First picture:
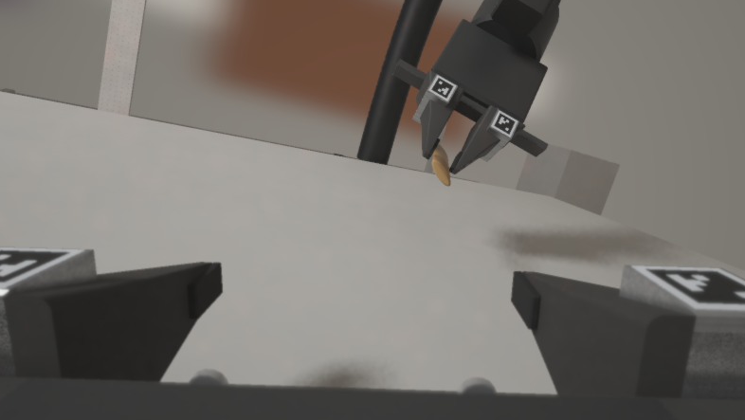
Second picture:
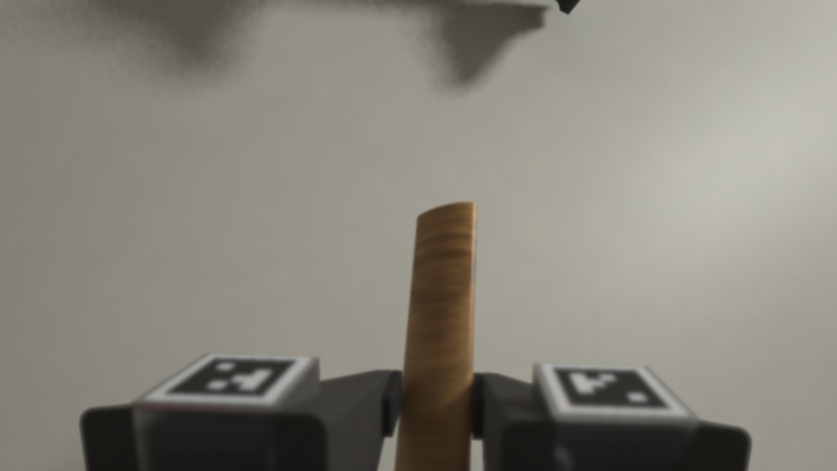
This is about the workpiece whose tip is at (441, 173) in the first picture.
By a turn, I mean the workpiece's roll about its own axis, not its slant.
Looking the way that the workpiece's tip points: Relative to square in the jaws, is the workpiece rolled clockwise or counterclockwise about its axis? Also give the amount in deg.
27° counterclockwise

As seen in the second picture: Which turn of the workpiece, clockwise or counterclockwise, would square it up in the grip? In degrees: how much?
27° clockwise
